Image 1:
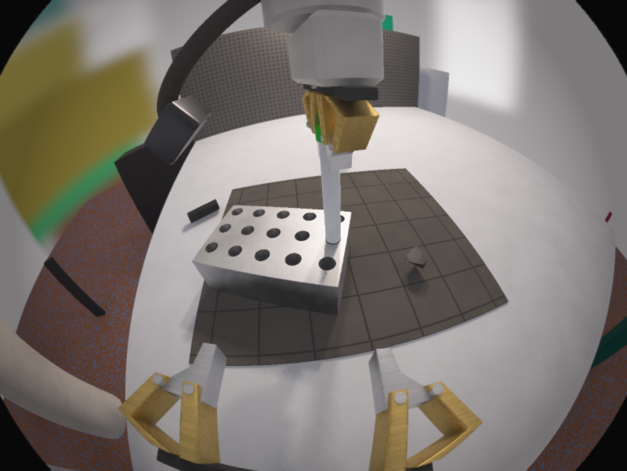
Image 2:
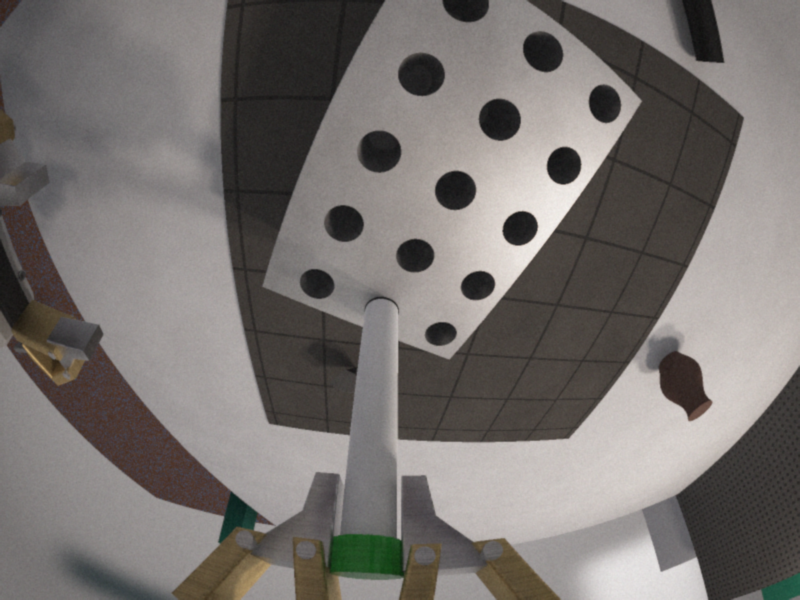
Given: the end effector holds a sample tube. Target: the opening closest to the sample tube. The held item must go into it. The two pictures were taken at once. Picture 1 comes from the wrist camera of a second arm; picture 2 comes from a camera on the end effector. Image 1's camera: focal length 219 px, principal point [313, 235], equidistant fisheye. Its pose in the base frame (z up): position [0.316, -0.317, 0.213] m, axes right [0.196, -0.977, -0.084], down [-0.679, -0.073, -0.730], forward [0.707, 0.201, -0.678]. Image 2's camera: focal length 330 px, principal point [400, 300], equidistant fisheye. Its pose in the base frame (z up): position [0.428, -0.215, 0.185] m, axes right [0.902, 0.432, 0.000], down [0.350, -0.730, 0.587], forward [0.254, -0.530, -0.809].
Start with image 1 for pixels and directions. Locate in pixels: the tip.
[333, 238]

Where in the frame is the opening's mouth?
[333, 238]

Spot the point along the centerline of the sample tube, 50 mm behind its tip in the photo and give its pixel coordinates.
[331, 191]

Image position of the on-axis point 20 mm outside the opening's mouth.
[332, 221]

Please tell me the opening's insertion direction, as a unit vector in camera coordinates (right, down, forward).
[0.08, 0.73, 0.68]

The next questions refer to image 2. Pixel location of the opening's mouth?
[381, 310]

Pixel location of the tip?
[381, 310]

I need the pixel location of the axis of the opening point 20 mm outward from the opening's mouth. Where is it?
[379, 343]

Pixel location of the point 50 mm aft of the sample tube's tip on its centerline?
[375, 410]

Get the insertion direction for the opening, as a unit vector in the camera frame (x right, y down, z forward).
[0.00, -0.59, 0.81]

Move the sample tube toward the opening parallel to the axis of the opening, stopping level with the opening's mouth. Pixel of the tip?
[381, 310]

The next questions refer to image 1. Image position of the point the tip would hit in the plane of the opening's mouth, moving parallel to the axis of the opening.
[333, 238]
